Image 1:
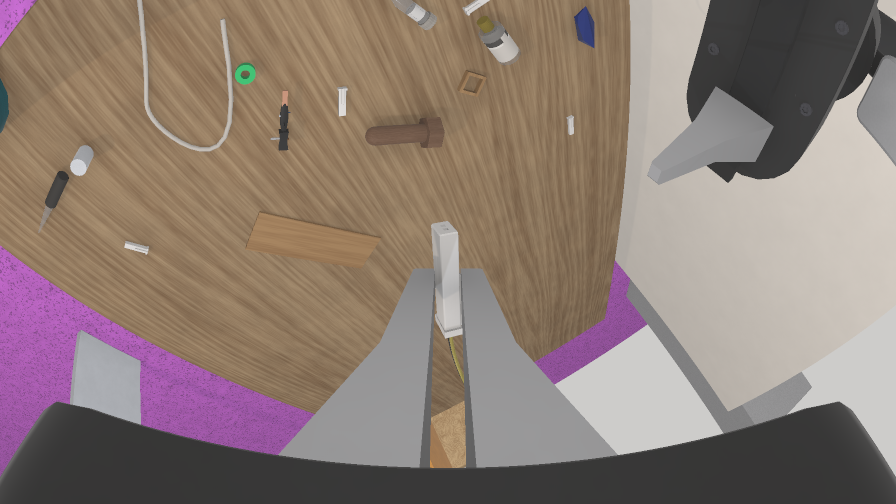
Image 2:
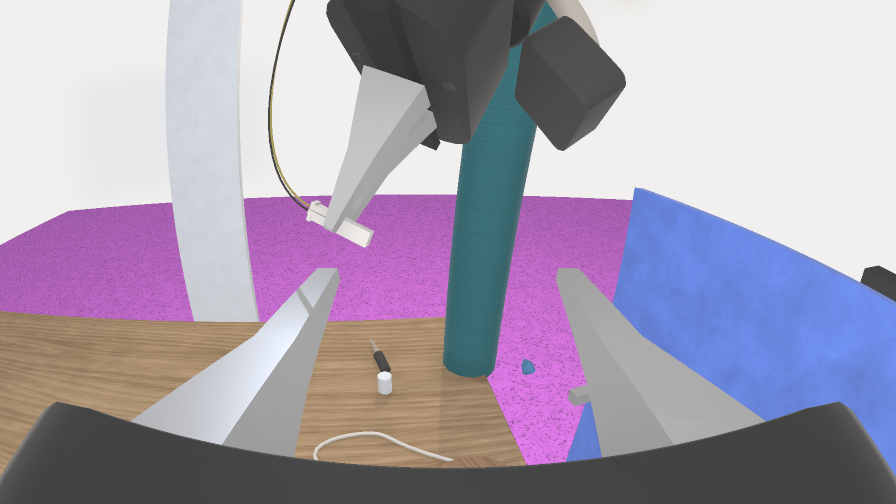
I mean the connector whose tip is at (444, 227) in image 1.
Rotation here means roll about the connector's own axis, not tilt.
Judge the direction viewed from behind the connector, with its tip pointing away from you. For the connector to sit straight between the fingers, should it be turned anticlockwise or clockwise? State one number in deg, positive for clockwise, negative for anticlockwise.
-19
